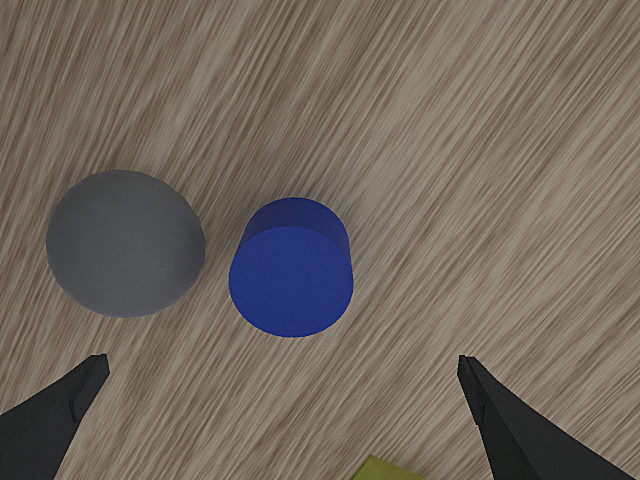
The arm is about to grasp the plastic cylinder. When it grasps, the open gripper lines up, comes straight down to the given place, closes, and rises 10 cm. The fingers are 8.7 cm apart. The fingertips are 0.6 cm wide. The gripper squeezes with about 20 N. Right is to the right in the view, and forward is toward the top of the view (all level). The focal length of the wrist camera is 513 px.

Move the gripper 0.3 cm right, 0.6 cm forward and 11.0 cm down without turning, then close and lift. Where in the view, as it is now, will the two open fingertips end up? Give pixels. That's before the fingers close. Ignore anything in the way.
(209, 200) and (406, 200)

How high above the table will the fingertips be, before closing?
0.8 cm

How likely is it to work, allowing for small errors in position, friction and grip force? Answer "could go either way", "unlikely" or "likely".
unlikely
